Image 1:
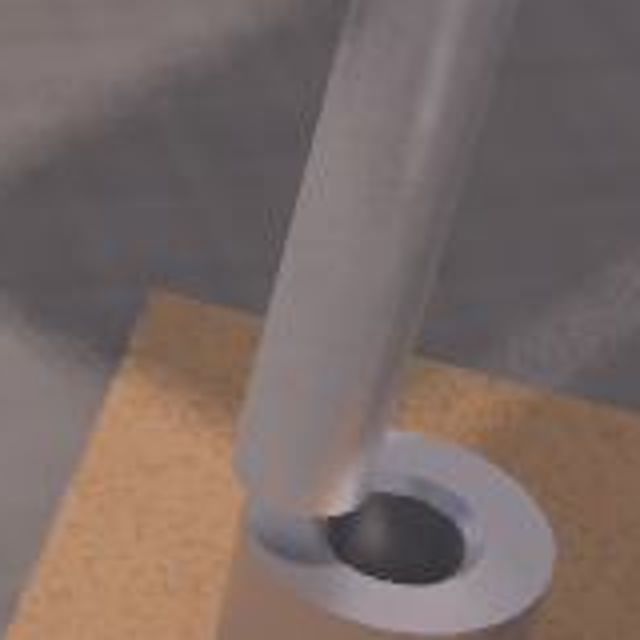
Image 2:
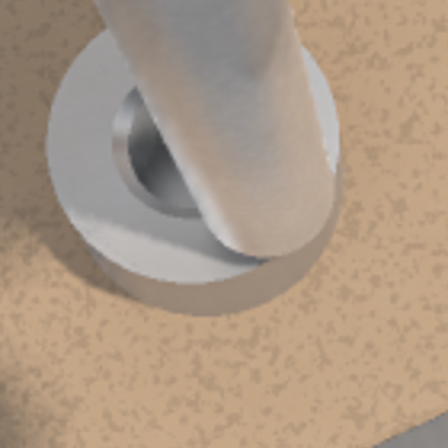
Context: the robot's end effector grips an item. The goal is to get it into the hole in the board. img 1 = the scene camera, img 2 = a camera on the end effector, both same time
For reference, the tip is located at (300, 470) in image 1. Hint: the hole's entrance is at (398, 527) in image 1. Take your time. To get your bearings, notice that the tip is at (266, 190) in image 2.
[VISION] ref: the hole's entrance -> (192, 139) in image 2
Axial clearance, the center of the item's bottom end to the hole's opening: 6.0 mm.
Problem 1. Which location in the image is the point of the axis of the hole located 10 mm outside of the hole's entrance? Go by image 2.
(180, 105)

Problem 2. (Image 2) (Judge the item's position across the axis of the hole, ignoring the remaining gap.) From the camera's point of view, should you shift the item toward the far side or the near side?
The far side

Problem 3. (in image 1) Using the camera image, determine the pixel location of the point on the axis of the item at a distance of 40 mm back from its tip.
(417, 55)

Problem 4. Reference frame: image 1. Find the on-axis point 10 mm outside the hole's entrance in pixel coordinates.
(423, 434)

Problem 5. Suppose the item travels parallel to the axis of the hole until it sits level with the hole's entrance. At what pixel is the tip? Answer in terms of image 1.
(287, 525)

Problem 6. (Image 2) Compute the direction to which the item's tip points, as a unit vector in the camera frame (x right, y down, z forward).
[0.06, 0.17, 0.98]

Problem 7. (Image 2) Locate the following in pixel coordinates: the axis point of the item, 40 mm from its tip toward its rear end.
(202, 20)

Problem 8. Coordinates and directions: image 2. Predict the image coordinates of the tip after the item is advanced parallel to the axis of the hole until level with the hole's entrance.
(270, 208)

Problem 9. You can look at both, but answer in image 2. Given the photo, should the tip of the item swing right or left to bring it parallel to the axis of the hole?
Left

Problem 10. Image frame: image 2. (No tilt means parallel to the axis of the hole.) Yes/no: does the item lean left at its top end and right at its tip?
yes

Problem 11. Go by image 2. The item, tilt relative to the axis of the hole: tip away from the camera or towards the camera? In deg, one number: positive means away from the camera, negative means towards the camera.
-2

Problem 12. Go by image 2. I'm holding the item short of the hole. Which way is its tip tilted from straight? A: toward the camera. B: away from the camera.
A
